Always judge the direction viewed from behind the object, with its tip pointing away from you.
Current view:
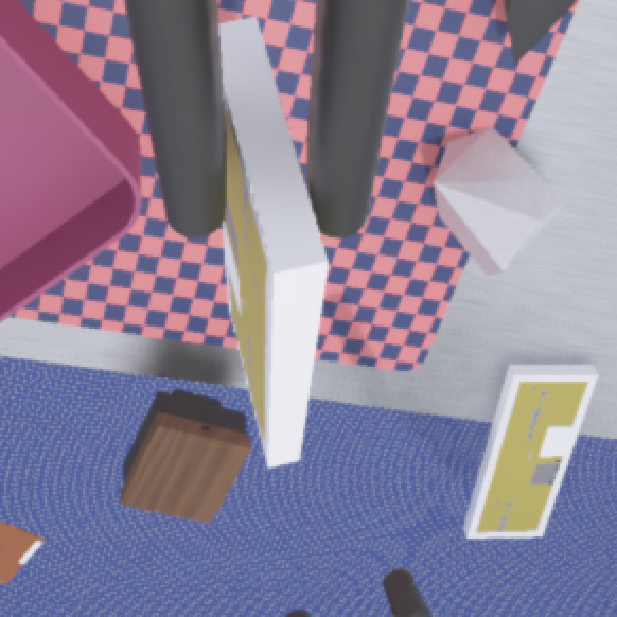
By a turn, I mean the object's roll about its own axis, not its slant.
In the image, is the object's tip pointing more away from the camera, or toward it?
Away
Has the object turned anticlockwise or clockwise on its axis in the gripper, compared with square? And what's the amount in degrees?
14° anticlockwise
